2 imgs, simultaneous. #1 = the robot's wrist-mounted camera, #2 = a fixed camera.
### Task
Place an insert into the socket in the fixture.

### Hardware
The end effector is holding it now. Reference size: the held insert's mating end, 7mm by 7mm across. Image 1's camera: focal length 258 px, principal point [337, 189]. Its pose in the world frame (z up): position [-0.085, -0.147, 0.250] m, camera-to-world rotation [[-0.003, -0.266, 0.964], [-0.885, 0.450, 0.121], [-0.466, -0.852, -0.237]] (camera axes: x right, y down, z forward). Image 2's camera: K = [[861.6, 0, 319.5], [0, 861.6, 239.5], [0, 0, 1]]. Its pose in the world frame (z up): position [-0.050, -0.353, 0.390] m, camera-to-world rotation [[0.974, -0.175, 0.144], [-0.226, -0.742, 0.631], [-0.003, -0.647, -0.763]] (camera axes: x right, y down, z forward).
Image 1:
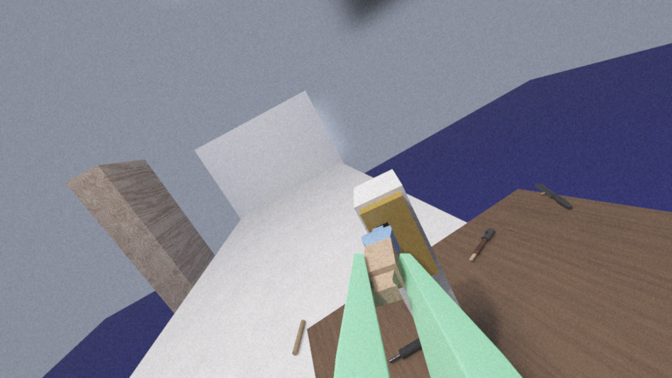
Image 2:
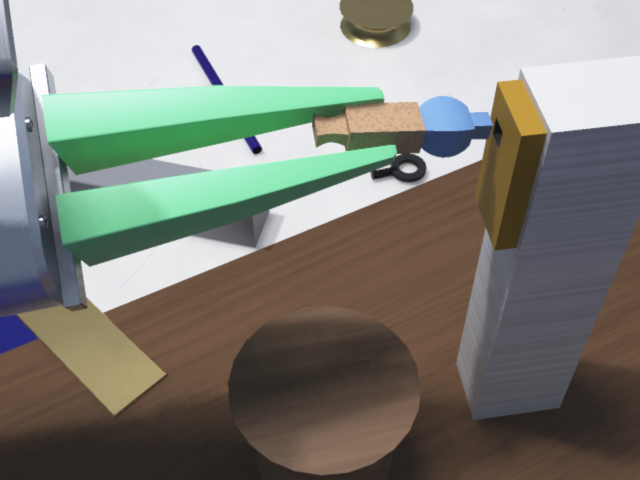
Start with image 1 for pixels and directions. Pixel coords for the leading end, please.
[379, 232]
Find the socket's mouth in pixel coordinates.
[384, 230]
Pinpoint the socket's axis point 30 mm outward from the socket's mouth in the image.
[390, 255]
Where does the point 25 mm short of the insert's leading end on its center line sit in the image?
[381, 250]
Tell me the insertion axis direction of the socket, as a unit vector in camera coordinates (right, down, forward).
[0.06, -0.30, 0.95]
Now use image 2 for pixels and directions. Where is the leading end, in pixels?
[488, 125]
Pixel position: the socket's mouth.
[497, 132]
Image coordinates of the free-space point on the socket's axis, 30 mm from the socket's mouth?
[416, 141]
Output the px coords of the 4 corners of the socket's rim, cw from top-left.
[496, 117], [502, 132], [499, 148], [492, 133]
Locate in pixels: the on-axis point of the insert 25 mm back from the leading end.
[421, 127]
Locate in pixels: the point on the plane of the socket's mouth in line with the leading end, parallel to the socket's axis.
[496, 124]
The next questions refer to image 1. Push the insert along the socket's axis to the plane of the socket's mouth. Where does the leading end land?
[379, 229]
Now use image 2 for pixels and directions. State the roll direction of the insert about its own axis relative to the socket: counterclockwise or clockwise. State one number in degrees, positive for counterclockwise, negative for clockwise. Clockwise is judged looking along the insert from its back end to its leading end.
-3
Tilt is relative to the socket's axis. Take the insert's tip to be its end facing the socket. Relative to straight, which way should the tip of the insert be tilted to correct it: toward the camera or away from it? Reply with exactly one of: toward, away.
toward
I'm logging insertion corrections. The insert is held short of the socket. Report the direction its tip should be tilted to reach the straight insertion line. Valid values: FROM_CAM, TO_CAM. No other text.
TO_CAM
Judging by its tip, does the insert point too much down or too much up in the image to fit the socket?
down
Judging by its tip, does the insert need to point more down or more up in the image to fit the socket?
up
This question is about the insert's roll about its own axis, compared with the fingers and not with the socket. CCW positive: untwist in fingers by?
-24°
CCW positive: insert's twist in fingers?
+24°
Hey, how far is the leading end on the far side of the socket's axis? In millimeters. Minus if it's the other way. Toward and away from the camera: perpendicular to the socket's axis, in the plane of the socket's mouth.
+1.0
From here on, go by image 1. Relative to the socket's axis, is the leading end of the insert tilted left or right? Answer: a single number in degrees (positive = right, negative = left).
+2
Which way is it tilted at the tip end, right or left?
right
